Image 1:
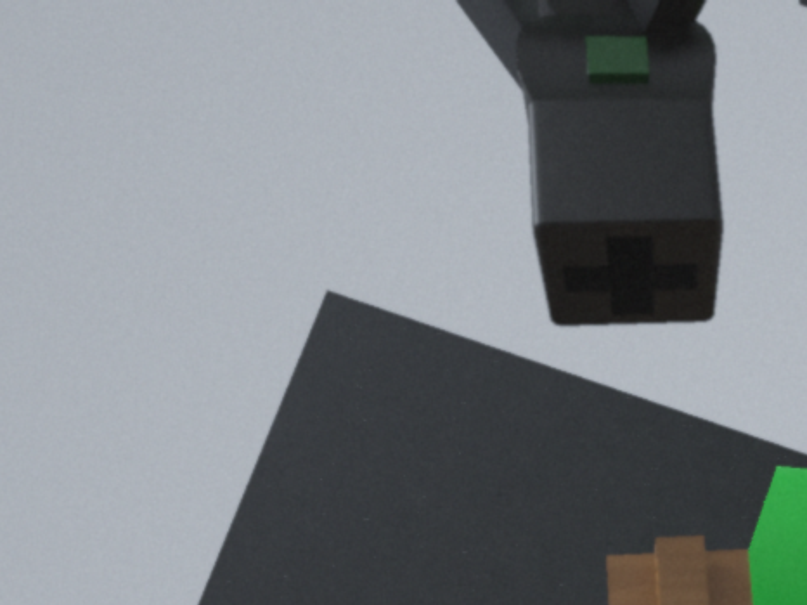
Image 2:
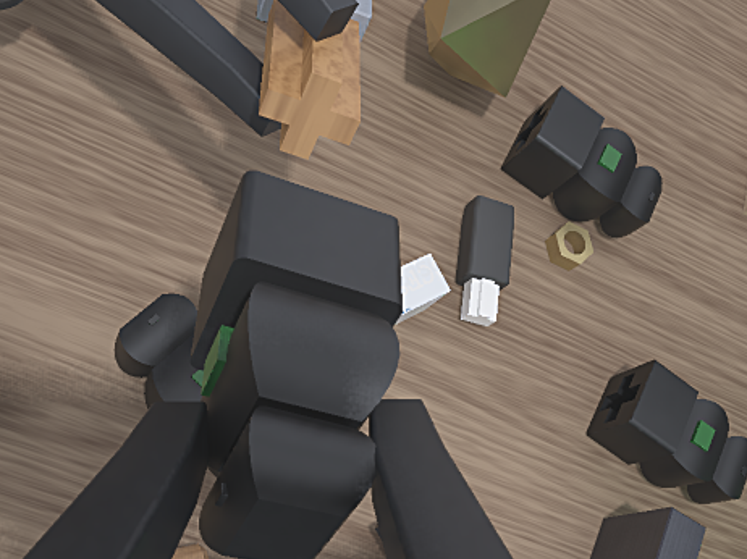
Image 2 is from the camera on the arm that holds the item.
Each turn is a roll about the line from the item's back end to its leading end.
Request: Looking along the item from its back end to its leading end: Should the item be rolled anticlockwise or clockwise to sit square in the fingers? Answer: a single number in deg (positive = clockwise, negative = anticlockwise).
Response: -23

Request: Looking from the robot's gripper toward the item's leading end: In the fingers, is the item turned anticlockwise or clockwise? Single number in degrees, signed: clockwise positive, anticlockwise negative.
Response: 23

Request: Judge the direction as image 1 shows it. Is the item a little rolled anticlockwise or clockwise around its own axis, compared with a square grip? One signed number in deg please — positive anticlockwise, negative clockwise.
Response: 23
